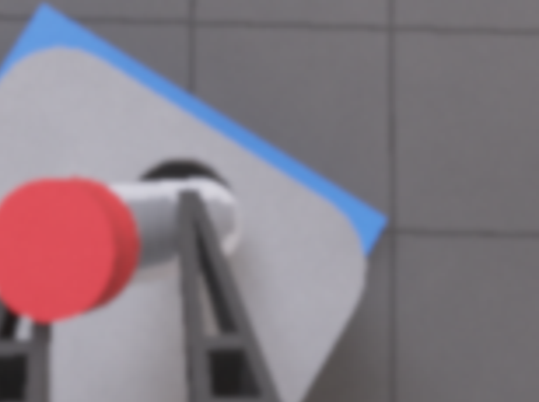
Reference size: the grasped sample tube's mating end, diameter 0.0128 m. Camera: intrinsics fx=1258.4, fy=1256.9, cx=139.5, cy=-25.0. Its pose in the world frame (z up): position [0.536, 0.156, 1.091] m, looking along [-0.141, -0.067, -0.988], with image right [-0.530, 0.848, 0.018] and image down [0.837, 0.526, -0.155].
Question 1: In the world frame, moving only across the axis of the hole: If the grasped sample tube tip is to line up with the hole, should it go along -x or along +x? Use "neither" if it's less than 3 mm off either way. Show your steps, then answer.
Move right ≈ -2.8 mm, along [-0.53, 0.85, 0.00]
Move down in the image ≈ -1.2 mm, along [0.85, 0.53, 0.00]
x: -2.8 × -0.53 + -1.2 × 0.85 = 0.5 mm
Final answer: neither
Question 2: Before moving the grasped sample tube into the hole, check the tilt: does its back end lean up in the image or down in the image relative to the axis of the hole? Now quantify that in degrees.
down, 1°
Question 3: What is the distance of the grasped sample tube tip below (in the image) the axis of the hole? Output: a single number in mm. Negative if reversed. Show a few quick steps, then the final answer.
Tip at (202, 222), hole at (181, 213)
Gap along the axis ≈ 6.3 mm
Pushed straight in, it lands at (199, 221)
Its miss has a component of 7.8 px down in the image
Scale that way ≈ 6.48 px/mm
Offset = 7.8 / 6.48 = 1.2 mm
Final answer: 1.2
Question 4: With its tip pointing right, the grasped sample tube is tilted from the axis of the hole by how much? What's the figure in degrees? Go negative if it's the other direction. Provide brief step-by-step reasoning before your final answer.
Tip at (202, 222)
50 mm back along its center line: (74, 244)
If it were straight, that would be at (232, 240)
The difference has a component of 157.2 px left
At about 8.79 px/mm, that's 157.2 / 8.79 = 17.9 mm
Its back end leans asin(17.9 / 50) = 21° that way, so its tip points right
Final answer: 21
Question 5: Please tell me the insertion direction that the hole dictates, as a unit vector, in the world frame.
[0.00, 0.00, -1.00]
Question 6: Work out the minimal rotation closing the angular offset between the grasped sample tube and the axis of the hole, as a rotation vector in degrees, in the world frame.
[-17, -12, 0]
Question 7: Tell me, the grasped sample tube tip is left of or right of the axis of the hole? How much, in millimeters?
right, 2.8 mm
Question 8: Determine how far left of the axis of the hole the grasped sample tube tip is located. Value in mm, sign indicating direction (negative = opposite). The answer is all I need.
-2.8
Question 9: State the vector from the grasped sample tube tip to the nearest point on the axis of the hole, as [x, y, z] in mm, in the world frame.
[0.5, -3.1, 0.0]
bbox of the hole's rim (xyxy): [128, 159, 234, 267]
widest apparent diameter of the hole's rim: 108 px
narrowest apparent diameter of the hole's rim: 106 px
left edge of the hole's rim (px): (128, 213)
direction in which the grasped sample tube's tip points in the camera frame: [0.34, 0.13, 0.93]
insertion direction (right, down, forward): [-0.02, 0.15, 0.99]
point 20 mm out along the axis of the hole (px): (188, 217)
